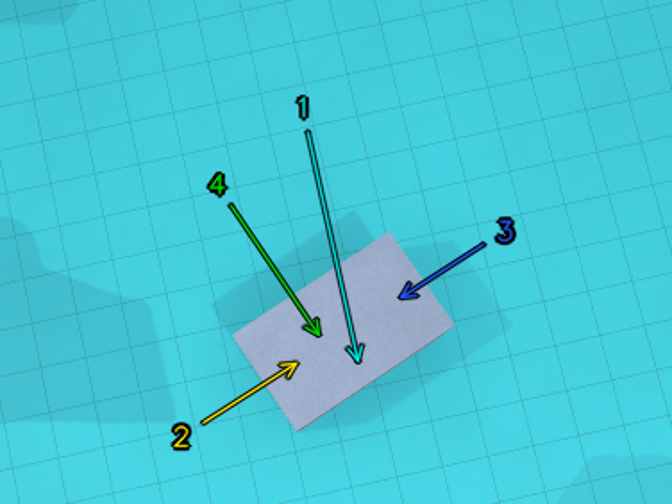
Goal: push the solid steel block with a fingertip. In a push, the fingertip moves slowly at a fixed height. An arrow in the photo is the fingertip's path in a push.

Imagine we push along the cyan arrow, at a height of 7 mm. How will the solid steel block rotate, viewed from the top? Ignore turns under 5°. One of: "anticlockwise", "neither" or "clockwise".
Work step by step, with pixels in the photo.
The push goes from (307, 132) to (357, 360).
In the photo, it goes mostly down.
The center of mass is at (341, 336).
The push's line passes right of the center of mass.
Pushing down, right of the center of mass, turns it clockwise.
Answer: clockwise
